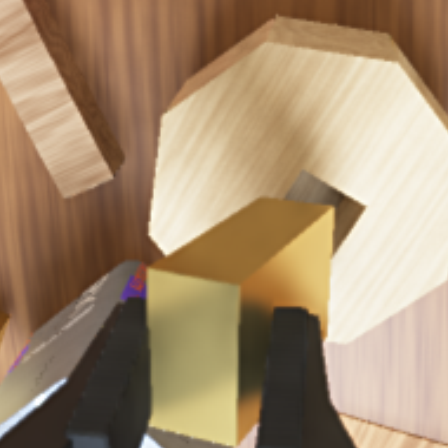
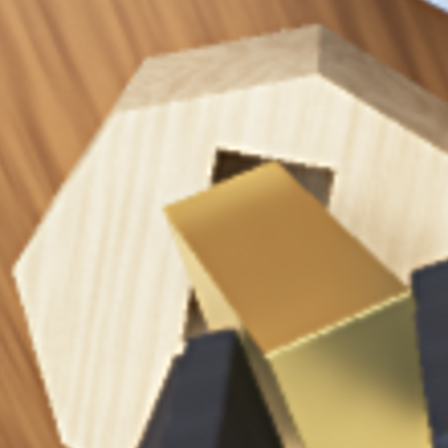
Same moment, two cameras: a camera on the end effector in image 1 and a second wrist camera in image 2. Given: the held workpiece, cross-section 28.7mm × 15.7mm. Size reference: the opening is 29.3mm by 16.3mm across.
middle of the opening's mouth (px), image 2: [257, 258]
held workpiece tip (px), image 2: [255, 279]
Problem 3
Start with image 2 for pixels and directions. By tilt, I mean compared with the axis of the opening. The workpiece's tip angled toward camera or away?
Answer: away
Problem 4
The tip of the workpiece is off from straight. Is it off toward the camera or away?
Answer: away
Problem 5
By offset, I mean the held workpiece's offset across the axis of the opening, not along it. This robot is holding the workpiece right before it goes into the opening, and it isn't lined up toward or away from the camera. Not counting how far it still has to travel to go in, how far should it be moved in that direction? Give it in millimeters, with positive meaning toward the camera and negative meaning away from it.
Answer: -1.2 mm
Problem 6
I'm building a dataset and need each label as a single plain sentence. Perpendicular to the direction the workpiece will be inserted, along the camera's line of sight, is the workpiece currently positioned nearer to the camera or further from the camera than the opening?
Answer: It is positioned nearer to the camera.
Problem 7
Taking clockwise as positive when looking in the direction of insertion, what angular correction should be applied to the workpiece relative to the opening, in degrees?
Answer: 29.6°
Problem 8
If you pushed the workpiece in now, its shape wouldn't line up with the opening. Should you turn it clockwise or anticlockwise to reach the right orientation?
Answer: Turn it clockwise.
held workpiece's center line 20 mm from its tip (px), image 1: [259, 299]
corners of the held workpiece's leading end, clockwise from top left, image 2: [160, 206], [274, 159], [344, 346], [236, 394]
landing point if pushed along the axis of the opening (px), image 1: [296, 245]
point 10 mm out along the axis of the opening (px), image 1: [298, 260]
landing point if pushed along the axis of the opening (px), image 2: [259, 250]
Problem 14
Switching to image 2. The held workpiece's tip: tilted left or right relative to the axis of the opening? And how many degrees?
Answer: 17.5° left
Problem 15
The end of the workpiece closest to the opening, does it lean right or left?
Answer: It leans left.
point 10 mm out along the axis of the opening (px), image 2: [253, 284]
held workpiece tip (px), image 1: [294, 267]
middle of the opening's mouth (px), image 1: [299, 241]
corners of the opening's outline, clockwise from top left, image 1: [302, 168], [367, 206], [297, 309], [234, 274]
